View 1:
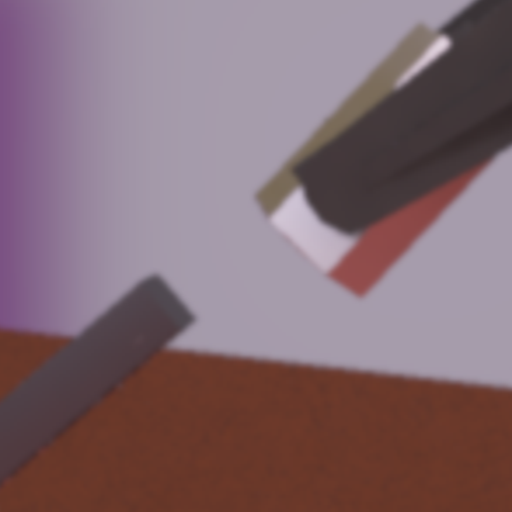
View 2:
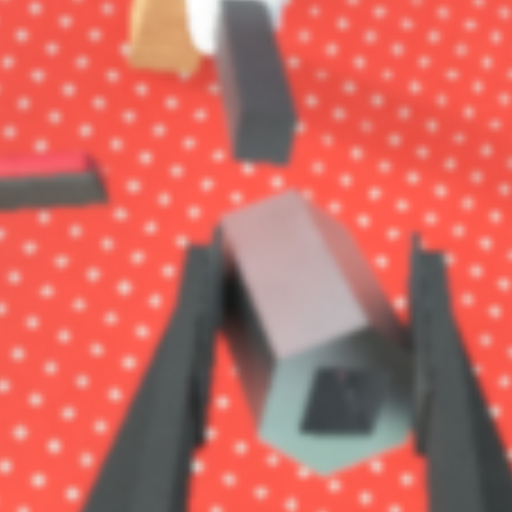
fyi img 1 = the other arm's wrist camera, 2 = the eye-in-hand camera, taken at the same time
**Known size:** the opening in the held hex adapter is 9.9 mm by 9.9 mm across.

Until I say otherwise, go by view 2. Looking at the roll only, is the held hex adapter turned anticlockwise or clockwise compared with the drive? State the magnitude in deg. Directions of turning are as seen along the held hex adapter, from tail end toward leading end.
clockwise, 4°

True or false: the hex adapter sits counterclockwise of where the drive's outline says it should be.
False.

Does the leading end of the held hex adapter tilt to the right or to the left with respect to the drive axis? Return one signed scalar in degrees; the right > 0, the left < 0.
-7

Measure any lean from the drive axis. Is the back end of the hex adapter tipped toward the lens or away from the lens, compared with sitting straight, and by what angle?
Toward the lens, 4°

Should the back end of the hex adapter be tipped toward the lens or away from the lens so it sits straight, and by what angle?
Away from the lens, 4°

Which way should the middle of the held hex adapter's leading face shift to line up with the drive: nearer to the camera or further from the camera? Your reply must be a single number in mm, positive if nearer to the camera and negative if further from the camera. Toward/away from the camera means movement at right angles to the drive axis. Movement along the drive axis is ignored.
7.0
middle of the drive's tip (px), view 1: (169, 300)
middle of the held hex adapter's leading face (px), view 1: (306, 248)
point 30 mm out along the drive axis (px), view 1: (320, 171)
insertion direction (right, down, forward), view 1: [-0.76, 0.65, 0.09]
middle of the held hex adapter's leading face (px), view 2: (276, 255)
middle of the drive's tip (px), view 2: (265, 139)
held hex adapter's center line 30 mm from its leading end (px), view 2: (331, 374)
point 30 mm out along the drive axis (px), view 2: (289, 250)
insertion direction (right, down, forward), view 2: [-0.15, -0.55, 0.82]
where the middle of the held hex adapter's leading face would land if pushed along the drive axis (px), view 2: (260, 179)
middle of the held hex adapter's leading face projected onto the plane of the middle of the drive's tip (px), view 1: (201, 337)

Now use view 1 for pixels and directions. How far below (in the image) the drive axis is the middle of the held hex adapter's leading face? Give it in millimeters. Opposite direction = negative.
7.3

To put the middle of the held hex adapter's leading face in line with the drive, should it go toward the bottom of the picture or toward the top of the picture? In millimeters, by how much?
up, 7.3 mm
